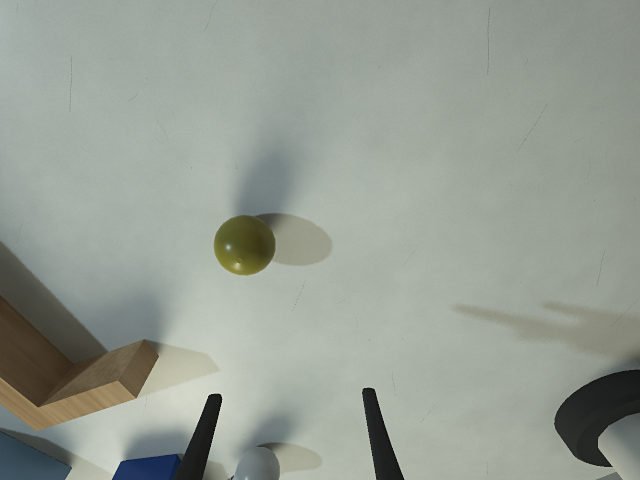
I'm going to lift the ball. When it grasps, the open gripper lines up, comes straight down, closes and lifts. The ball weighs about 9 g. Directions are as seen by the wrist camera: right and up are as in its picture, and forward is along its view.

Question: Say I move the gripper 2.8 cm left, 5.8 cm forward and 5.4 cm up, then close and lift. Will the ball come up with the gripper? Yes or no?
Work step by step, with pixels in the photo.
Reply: Open fingertips: (202, 237) and (293, 234)
Their height above the table: 1.1 cm
Way in: clear.
The fingers overlap it by 2.0 cm from their tips.
Width at the pads: 2.9 cm
Once gripped, the pads press on it head-on.
Weight: about 9 g
Center of mass: (245, 245), 0.3 cm horizontally from the middle of where it's gripped
The pads can hold that.
Answer: Yes

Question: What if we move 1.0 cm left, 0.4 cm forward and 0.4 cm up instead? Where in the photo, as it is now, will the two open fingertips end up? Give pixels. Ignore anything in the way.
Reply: (197, 379) and (333, 374)

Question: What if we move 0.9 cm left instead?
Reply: (194, 397) and (335, 391)

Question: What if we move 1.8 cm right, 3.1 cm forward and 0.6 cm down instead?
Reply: (285, 375) and (394, 371)

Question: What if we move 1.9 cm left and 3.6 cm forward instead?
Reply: (203, 357) and (308, 353)
